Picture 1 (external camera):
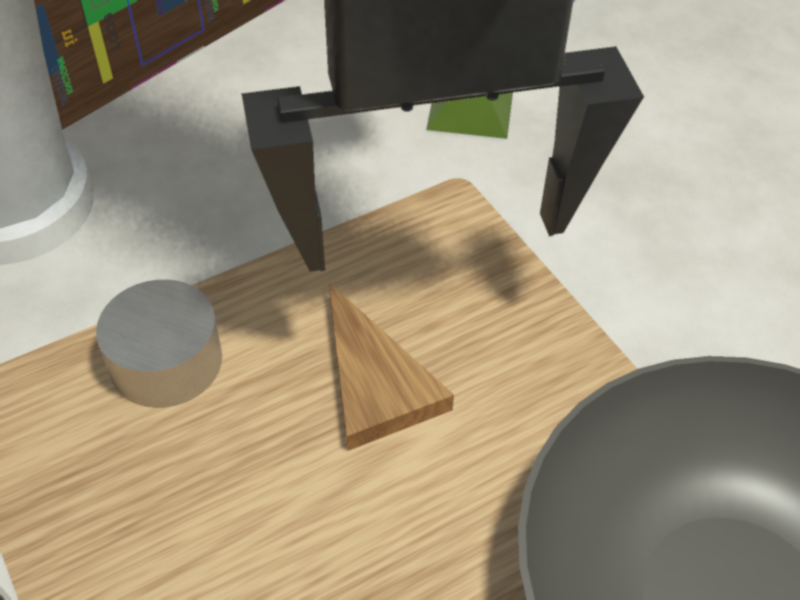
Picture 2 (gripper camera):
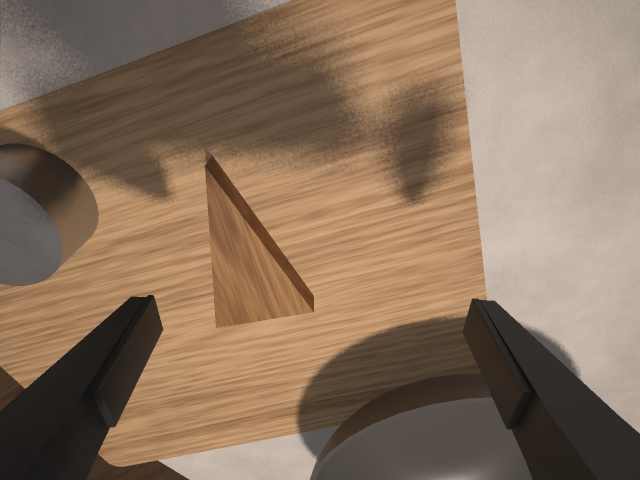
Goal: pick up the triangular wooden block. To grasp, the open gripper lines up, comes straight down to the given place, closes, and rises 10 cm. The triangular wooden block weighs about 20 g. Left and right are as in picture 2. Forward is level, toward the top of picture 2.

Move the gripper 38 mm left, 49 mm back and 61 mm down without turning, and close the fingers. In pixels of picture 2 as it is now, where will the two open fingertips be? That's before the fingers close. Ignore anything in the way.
(150, 303) and (341, 305)

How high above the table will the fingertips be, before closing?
7 mm

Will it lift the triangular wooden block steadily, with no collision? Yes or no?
Yes
